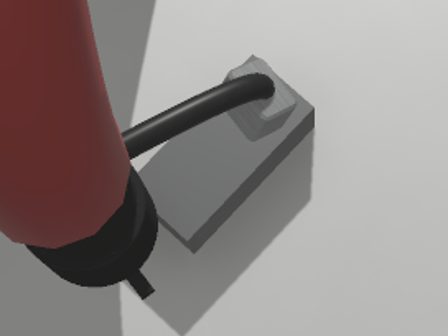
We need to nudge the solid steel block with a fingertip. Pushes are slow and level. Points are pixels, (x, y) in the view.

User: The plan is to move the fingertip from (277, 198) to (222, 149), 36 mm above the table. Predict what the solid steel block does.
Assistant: It slides along with almost no turn.
